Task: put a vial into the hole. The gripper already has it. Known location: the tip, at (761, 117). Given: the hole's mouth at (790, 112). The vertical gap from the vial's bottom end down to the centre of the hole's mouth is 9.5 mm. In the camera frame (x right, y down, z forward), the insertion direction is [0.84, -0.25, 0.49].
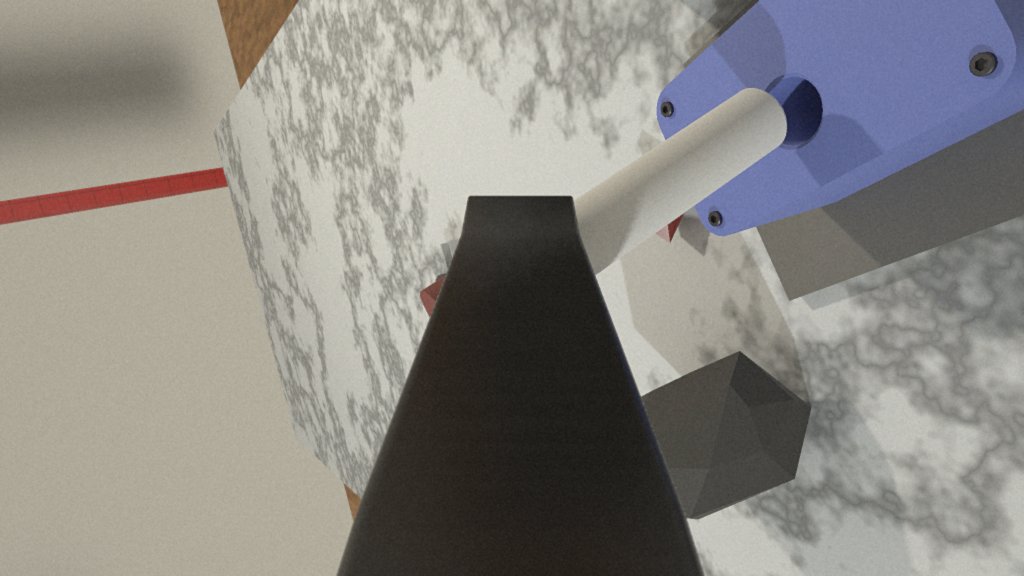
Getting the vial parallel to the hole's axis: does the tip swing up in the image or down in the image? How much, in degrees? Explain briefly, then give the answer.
Tip at (761, 117)
30 mm back along its center line: (661, 185)
If it were straight, that would be at (660, 136)
The difference has a component of 49.4 px down in the image
At about 5.08 px/mm, that's 49.4 / 5.08 = 9.7 mm
Its back end leans asin(9.7 / 30) = 19° that way, so its tip points up in the image
Final answer: Down, 19°
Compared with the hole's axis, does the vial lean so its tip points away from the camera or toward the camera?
Toward
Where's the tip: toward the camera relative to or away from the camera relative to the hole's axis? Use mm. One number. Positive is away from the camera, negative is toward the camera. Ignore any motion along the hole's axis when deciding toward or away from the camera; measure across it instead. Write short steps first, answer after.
Tip at (761, 117), hole at (790, 112)
Gap along the axis ≈ 9.5 mm
Pushed straight in, it lands at (790, 111)
Its miss has a component of 0.0 px away from the camera
Scale that way ≈ 3.91 px/mm
Offset = 0.0 / 3.91 = 0.0 mm
Final answer: 0.0
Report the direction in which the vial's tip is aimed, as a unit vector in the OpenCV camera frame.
[0.79, -0.54, 0.30]
